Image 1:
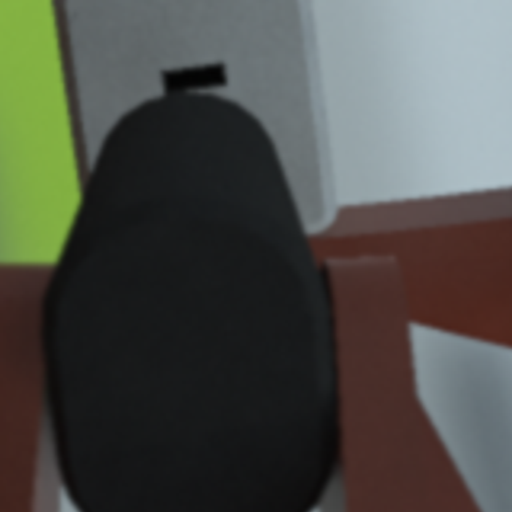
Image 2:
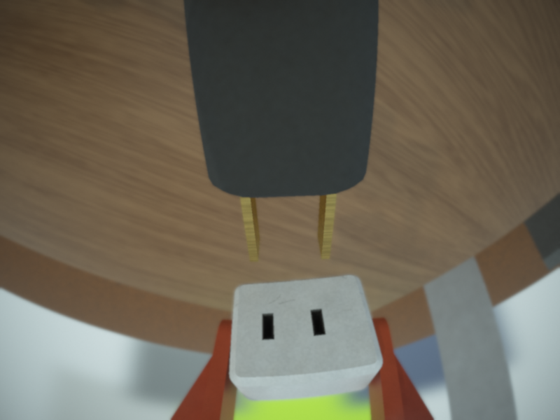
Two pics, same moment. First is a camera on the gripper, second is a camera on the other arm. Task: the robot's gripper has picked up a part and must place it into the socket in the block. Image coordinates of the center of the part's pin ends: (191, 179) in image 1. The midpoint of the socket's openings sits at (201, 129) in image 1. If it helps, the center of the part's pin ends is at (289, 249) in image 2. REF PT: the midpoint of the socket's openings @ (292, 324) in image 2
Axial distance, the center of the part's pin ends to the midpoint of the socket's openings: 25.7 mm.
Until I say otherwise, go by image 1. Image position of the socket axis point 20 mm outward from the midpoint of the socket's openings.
(208, 168)
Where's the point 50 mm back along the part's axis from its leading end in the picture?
(191, 349)
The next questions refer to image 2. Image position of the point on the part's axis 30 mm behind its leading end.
(284, 81)
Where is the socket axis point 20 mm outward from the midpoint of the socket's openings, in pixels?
(289, 276)
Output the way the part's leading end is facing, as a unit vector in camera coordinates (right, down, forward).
[0.04, 0.81, 0.59]
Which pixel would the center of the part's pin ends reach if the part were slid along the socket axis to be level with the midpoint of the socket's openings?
(294, 318)
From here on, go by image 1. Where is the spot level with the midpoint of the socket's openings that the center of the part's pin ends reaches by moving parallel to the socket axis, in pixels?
(185, 127)
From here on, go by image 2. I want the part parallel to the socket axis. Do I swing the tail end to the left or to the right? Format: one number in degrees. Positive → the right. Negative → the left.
-2.1
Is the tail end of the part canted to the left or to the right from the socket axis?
Right
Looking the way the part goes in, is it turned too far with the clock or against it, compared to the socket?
With it
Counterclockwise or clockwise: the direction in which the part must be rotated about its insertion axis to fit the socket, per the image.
counterclockwise
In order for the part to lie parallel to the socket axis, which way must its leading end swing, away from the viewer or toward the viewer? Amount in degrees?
Away, 1.4°
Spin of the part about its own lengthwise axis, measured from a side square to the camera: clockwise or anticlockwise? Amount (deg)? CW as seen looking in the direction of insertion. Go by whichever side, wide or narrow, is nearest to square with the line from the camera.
Anticlockwise, 1.2°
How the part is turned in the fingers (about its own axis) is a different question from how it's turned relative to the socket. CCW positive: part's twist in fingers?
+5.3°
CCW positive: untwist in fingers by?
-5.3°
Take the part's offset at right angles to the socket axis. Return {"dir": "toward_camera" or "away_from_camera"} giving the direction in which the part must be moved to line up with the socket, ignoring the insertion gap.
{"dir": "toward_camera"}
